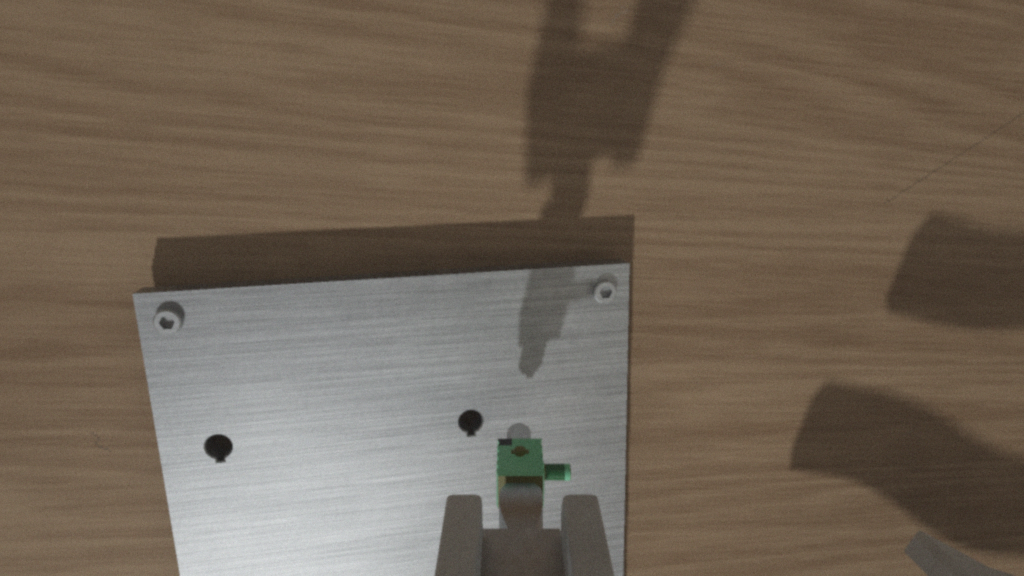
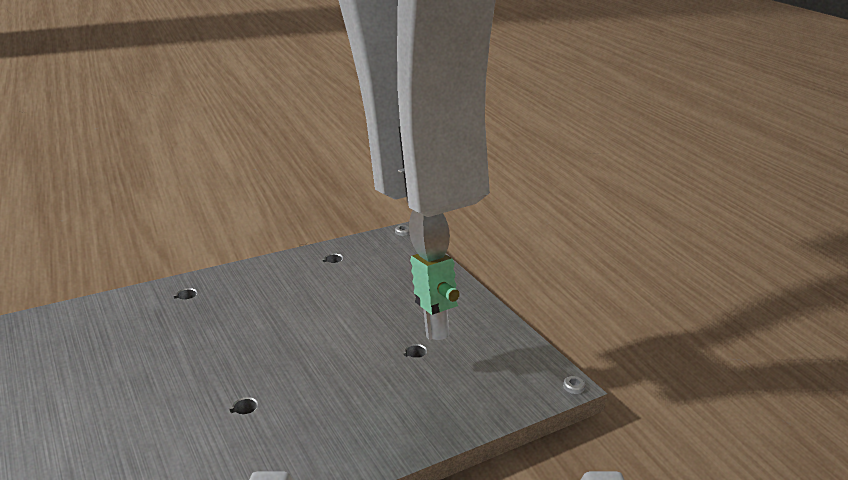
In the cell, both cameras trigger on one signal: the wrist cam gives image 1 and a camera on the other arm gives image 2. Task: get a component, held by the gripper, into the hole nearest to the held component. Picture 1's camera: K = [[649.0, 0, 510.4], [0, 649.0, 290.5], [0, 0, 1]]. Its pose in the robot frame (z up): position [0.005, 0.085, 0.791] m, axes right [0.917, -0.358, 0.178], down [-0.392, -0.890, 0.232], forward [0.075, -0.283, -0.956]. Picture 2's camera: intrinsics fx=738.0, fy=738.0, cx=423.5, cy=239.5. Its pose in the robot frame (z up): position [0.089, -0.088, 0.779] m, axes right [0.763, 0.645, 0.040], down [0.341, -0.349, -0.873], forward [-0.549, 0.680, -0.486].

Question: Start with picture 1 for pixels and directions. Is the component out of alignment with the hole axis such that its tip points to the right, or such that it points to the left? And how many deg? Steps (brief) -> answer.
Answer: Tip at (519, 433)
30 mm back along its center line: (521, 531)
If it were straight, that would be at (556, 520)
The difference has a component of 36.8 px to the left
At about 6.58 px/mm, that's 36.8 / 6.58 = 5.6 mm
Its back end leans asin(5.6 / 30) = 11° that way, so its tip points to the right
Answer: Right, 11°
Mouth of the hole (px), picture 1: (470, 421)
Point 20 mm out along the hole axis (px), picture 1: (484, 468)
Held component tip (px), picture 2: (439, 335)
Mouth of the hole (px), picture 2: (416, 350)
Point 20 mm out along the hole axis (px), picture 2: (419, 282)
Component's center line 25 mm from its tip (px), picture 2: (429, 235)
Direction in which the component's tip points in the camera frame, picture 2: [0.09, 0.93, 0.37]
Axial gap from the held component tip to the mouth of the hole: 9.9 mm
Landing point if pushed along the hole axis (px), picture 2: (437, 368)
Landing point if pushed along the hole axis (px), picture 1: (510, 412)
